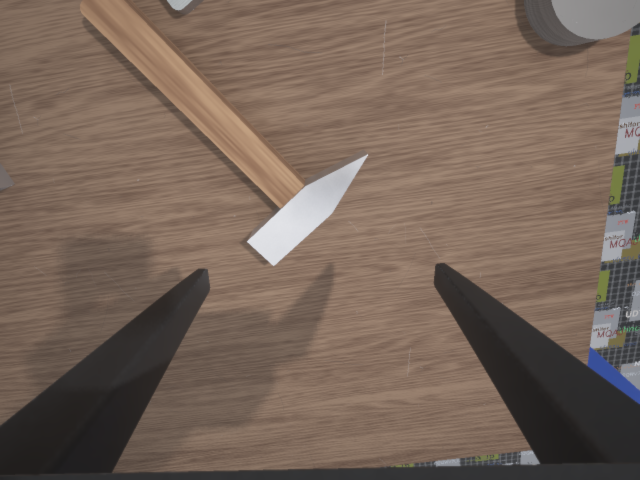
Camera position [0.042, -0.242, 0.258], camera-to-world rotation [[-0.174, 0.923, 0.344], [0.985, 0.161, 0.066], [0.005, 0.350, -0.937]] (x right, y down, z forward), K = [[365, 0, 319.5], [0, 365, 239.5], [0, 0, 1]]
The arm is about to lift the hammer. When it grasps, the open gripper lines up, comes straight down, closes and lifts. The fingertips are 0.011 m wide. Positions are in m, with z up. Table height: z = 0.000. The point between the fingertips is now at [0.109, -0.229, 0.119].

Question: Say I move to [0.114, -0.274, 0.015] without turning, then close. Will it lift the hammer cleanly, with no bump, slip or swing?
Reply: No
